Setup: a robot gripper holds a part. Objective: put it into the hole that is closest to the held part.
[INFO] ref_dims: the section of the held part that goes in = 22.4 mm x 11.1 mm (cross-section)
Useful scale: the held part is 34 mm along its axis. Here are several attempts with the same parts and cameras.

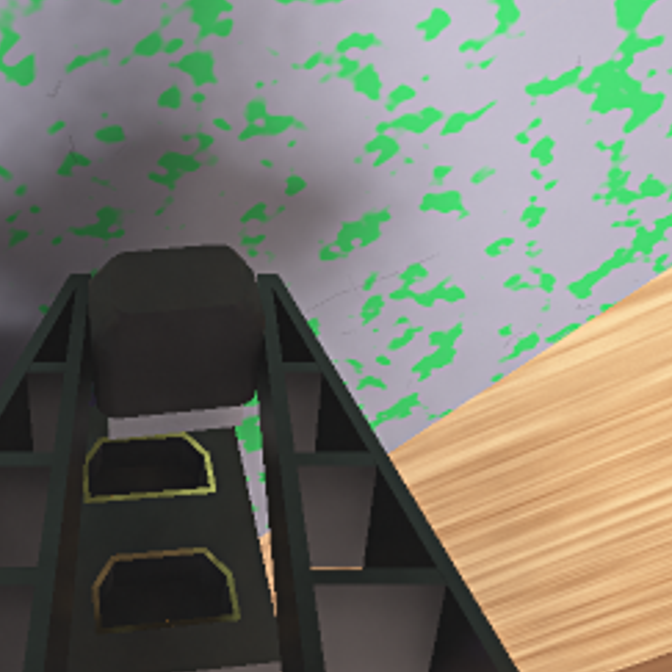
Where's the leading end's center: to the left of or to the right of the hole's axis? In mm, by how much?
2.8 mm right
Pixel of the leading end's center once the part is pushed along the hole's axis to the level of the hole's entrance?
(158, 484)
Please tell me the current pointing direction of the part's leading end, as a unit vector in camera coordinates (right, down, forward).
[-0.02, 0.75, 0.66]

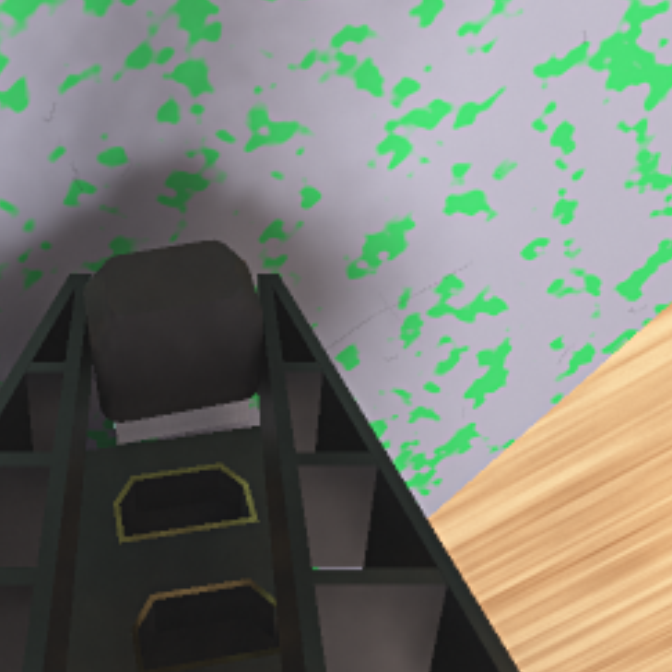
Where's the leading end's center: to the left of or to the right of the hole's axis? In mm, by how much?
0.7 mm left
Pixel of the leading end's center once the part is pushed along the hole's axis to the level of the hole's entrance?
(178, 483)
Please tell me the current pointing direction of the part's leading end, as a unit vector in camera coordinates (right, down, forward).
[0.04, 0.76, 0.65]
